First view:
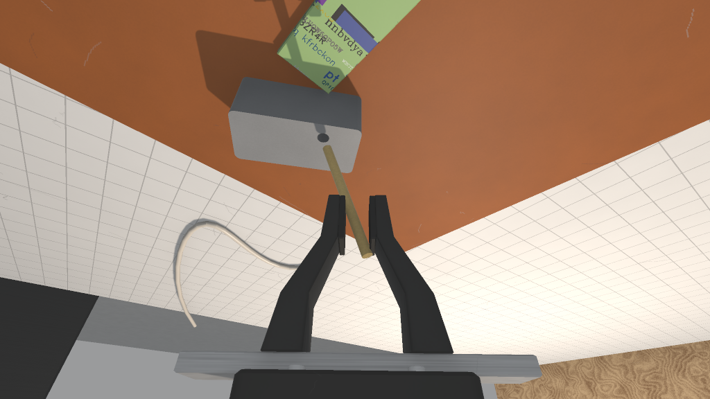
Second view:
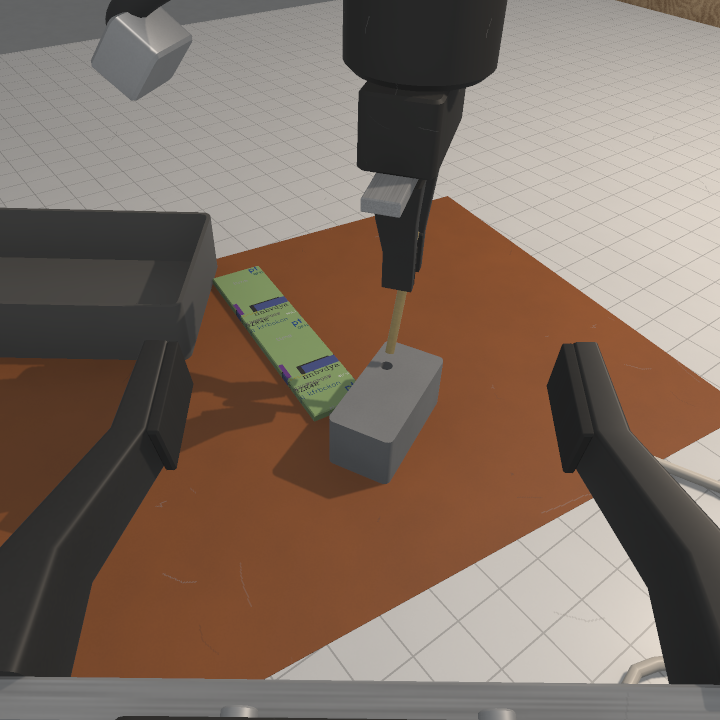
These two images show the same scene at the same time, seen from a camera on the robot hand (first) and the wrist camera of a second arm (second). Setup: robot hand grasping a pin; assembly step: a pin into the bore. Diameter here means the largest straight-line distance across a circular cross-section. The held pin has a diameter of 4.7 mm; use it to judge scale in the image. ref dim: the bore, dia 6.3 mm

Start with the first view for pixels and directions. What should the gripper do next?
Tilt the pin's tail end 19 degrees left, pivoting on its tip. Shift the pin 2.5 mm left. Then guide it straight in.

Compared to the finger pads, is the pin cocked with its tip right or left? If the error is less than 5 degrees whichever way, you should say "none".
Left
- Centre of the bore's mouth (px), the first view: (323, 137)
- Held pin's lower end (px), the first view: (327, 148)
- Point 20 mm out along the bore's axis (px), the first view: (320, 165)
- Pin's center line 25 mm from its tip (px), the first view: (340, 185)
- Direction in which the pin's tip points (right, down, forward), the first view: [-0.31, -0.79, 0.53]
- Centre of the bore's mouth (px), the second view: (386, 365)
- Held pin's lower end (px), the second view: (389, 352)
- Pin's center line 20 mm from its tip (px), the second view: (397, 315)
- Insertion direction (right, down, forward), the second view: [-0.03, 0.75, 0.66]
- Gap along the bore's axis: 7.3 mm
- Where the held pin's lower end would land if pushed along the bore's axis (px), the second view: (388, 362)
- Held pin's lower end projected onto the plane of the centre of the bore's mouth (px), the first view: (327, 138)
